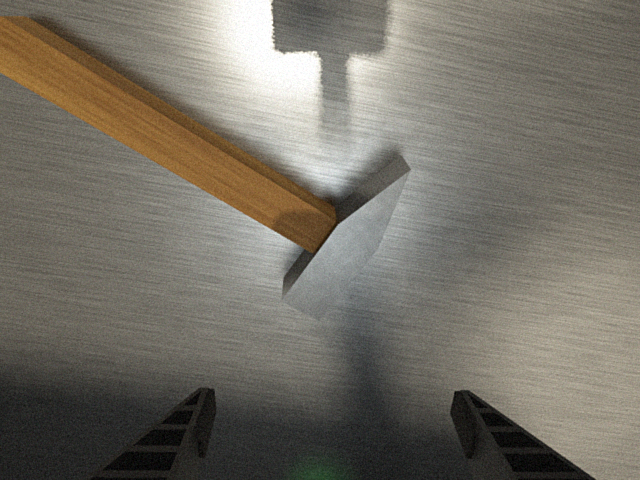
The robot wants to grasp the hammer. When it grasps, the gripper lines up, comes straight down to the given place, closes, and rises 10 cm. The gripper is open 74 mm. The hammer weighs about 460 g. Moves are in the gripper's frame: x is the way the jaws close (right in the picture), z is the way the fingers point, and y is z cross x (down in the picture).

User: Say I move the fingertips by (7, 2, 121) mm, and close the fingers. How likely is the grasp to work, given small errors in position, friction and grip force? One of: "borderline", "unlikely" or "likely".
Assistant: borderline

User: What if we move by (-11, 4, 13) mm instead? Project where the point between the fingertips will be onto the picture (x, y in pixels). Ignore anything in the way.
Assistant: (300, 379)

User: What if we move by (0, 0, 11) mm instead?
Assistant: (332, 376)

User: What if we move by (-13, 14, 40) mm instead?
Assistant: (297, 348)
